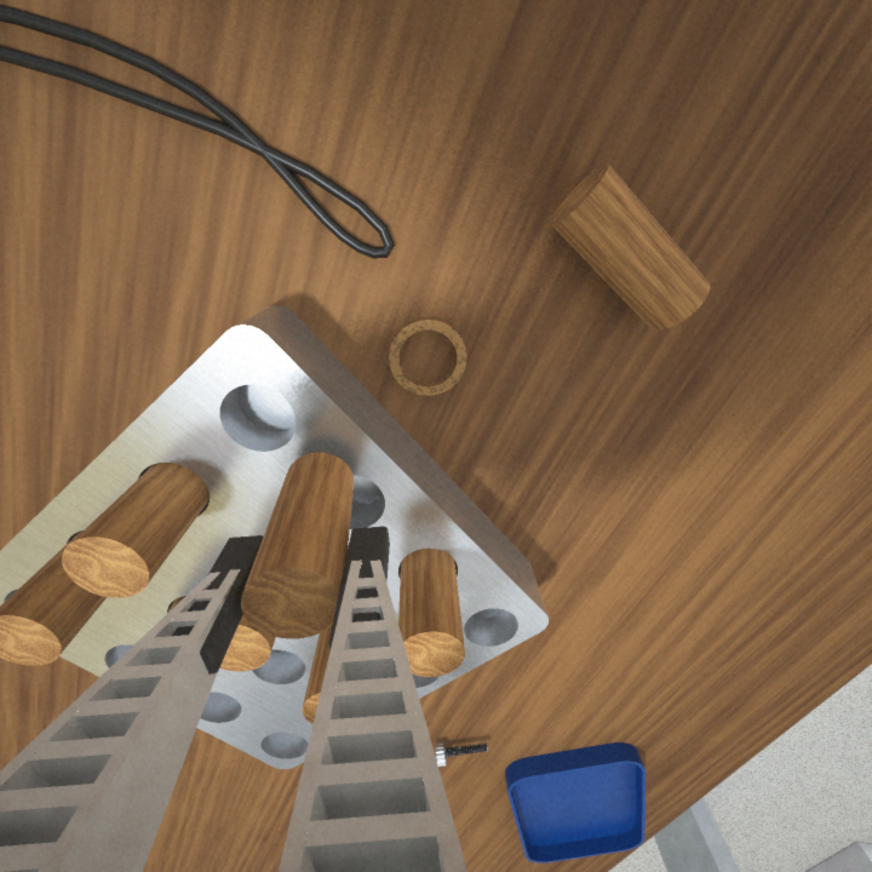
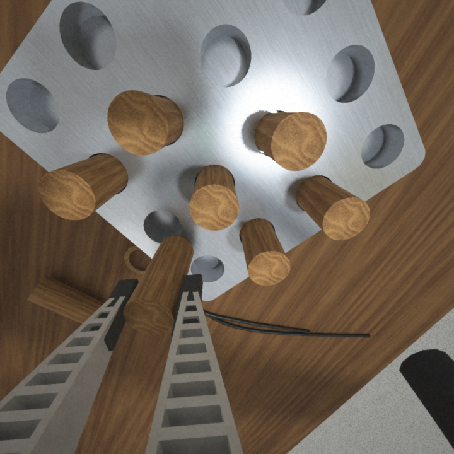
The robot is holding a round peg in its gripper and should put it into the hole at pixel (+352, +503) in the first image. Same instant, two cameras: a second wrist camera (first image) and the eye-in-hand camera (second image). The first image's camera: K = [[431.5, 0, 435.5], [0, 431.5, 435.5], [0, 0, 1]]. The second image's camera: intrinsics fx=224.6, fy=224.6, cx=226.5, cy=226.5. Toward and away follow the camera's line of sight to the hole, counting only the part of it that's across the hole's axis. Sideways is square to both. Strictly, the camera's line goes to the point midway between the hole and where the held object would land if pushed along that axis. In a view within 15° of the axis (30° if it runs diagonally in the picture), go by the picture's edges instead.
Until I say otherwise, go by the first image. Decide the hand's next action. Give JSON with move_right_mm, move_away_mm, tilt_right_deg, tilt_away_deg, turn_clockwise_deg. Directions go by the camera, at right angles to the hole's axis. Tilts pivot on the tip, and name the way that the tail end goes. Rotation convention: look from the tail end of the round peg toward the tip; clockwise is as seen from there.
{"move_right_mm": 13.4, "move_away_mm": 11.1, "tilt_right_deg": -4, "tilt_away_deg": 2, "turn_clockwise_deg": 0}
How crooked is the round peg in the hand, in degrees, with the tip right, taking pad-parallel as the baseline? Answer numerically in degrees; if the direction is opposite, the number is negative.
-4.4
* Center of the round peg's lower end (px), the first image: (320, 481)
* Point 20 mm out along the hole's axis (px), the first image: (344, 537)
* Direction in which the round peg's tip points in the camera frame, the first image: [-0.12, -0.44, 0.89]
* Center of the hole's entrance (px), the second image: (162, 227)
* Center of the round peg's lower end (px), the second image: (176, 250)
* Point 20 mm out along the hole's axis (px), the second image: (155, 242)
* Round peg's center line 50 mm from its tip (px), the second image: (153, 306)
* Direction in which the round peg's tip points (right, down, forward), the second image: [0.03, -0.46, 0.89]
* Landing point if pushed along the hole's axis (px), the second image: (178, 245)
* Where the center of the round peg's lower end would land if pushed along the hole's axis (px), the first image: (324, 471)
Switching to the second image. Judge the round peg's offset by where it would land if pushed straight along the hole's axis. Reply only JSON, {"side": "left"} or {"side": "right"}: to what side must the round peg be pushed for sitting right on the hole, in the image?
{"side": "left"}
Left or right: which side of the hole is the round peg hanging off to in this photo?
right
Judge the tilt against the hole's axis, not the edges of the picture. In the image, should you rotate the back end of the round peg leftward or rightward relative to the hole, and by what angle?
Rightward, 3.7°
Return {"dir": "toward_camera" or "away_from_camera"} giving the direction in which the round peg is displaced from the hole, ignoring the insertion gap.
{"dir": "away_from_camera"}
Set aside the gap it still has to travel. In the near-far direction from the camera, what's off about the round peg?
It's too far from the camera.
